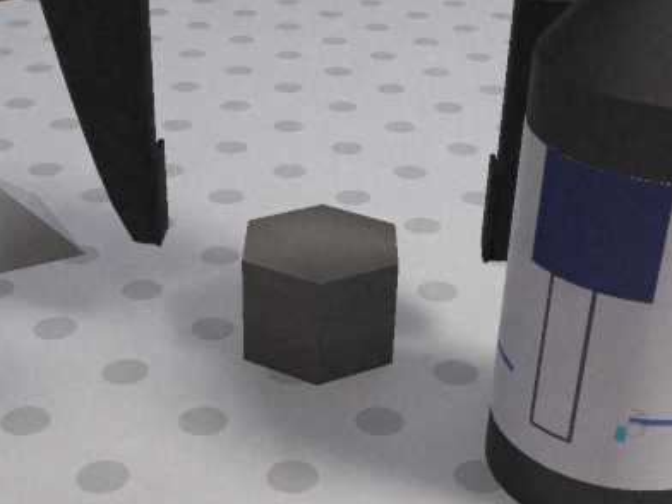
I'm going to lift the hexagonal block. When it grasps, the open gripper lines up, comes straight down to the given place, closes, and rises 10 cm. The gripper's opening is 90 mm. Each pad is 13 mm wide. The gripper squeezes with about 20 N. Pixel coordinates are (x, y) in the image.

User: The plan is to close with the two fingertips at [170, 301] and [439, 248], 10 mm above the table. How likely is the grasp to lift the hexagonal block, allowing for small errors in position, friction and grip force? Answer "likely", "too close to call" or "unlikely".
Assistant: too close to call
